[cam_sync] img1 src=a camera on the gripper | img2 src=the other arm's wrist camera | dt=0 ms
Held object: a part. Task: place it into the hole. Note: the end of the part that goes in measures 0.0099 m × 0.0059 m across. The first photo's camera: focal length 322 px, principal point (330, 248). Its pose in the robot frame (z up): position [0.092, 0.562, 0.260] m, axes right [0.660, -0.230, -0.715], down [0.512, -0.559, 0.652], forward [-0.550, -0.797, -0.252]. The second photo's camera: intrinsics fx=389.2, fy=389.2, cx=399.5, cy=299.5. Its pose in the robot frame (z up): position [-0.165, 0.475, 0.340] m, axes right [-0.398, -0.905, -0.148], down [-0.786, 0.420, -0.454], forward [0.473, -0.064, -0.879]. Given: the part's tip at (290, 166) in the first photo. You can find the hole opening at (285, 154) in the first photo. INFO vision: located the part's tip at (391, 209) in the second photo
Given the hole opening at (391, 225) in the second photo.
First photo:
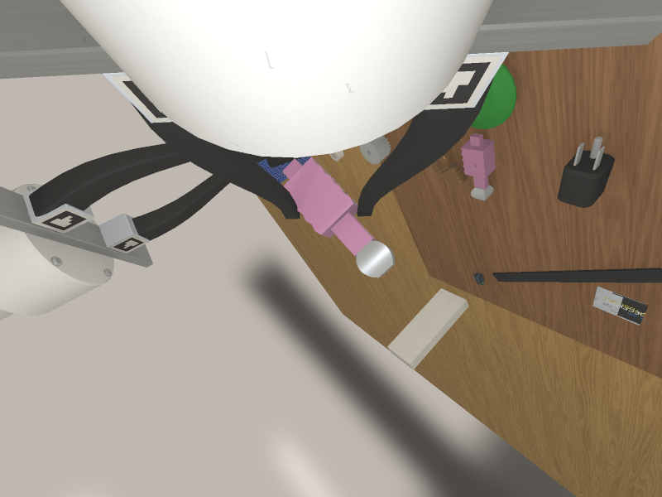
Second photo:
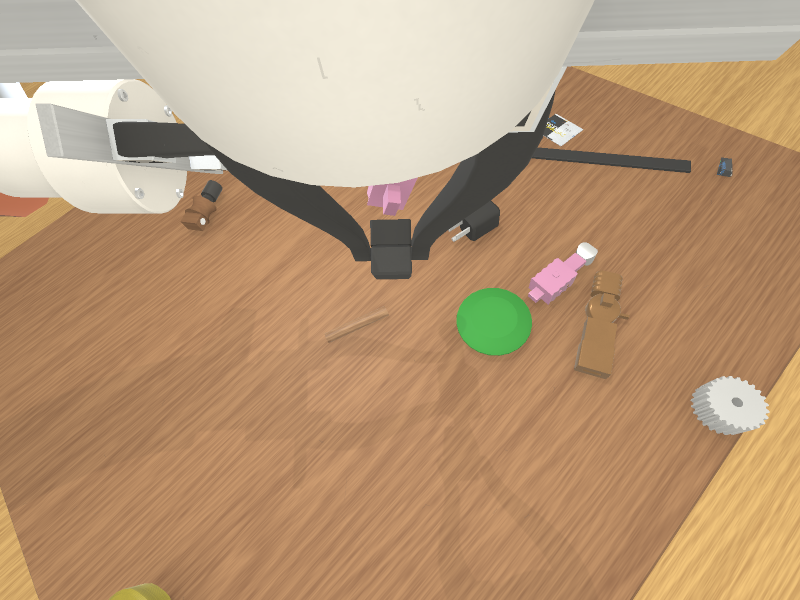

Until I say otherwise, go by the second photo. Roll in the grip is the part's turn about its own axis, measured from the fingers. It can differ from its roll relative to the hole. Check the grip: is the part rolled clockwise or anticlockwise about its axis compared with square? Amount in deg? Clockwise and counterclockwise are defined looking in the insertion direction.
18° anticlockwise

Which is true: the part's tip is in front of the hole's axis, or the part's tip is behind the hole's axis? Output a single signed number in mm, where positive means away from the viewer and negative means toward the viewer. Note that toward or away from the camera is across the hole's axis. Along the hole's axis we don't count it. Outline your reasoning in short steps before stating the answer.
The second photo: tip at (391, 209), hole at (391, 225)
The first photo: tip at (290, 166), hole at (285, 154)
Let g be the gap along the axis, d the offset away from the second photo's camera, and s the offset to the right in the second photo
s ≈ 0.4 mm
In the second photo it looks 7.4 mm out along the axis: 0.97 g - 0.23 d = 7.4
In the first photo it looks 0.4 mm across the axis (right is positive): 1.0 d + 0.03 s = 0.4
Solving: g = 7.7 mm, d = 0.4 mm
=> 0.4

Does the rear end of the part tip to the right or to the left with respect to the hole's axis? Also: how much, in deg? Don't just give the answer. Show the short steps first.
Tip at (391, 209)
10 mm back along its center line: (391, 191)
If it were straight, that would be at (391, 187)
The difference has a component of 0.4 px to the left
At about 2.13 px/mm, that's 0.4 / 2.13 = 0.2 mm
Its rear end leans asin(0.2 / 10) = 1° that way, so its tip points to the right
=> 1° left

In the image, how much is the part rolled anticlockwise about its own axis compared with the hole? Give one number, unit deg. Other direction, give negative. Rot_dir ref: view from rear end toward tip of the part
17

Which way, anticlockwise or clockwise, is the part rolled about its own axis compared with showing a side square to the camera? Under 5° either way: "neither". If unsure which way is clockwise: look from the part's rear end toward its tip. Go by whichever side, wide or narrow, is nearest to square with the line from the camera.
Anticlockwise

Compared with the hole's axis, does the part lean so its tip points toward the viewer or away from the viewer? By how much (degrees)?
21° toward

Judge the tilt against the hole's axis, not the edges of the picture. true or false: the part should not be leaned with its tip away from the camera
false

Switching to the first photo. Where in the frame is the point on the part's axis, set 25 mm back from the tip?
(319, 197)

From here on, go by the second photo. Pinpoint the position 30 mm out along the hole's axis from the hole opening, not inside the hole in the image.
(390, 161)

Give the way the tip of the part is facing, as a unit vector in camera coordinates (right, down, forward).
[0.04, 0.92, -0.40]

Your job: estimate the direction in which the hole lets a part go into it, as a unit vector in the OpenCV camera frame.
[0.02, 1.00, -0.05]

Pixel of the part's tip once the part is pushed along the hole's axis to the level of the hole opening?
(392, 225)

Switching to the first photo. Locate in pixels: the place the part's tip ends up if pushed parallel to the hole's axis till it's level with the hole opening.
(286, 154)
